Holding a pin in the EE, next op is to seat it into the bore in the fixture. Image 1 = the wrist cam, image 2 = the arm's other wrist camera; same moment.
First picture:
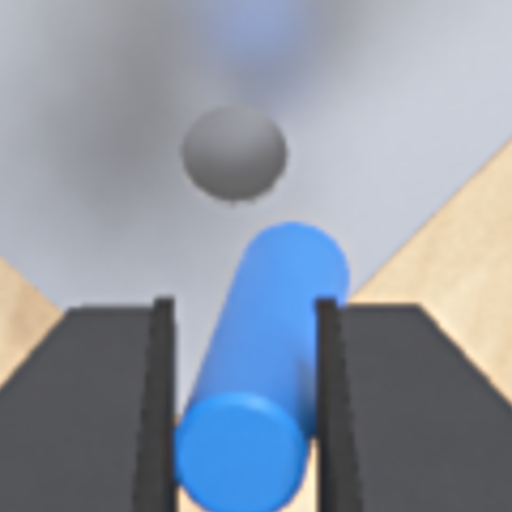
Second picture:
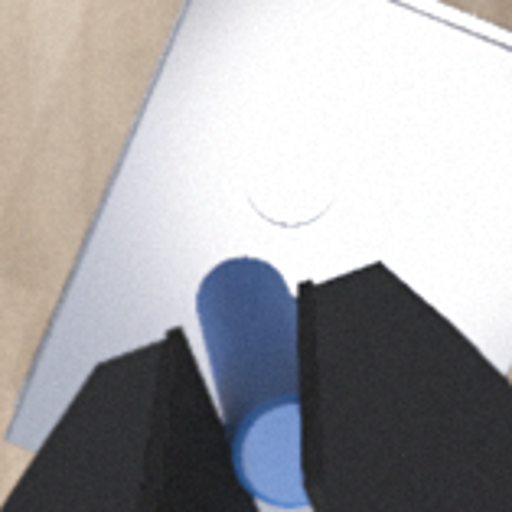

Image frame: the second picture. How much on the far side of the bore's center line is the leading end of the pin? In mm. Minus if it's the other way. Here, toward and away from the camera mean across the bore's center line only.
1.3
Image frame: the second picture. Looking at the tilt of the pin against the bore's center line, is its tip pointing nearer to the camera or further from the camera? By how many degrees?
further, 2°
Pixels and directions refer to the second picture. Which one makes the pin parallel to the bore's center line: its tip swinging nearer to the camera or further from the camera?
nearer
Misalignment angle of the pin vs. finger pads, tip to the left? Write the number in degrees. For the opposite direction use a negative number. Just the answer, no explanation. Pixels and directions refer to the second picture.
7
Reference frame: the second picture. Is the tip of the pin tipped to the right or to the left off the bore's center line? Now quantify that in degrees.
left, 7°
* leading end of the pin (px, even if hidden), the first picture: [294, 273]
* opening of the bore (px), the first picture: [234, 156]
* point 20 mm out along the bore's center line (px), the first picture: [234, 229]
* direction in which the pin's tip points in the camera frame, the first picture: [0.13, -0.17, 0.98]
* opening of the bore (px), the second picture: [291, 183]
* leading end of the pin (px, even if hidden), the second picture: [243, 300]
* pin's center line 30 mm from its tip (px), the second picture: [286, 431]
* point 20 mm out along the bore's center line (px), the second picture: [292, 249]
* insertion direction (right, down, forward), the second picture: [0.01, -0.18, 0.98]
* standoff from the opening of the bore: 29.4 mm
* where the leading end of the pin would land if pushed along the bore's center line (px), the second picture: [247, 196]
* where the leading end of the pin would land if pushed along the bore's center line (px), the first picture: [286, 160]
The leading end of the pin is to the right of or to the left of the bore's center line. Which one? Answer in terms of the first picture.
right
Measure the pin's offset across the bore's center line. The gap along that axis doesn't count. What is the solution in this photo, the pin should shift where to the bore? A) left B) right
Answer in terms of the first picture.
A
